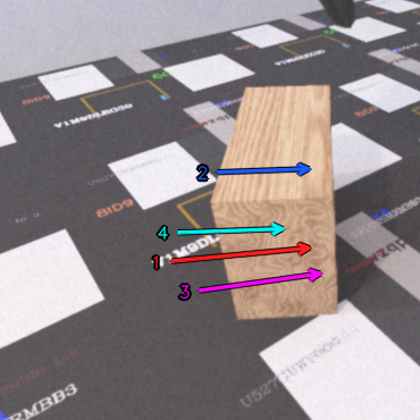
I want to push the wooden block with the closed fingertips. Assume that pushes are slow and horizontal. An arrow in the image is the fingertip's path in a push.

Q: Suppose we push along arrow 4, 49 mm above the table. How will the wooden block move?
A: It slides, and turns counterclockwise by about 20° (seen from above).
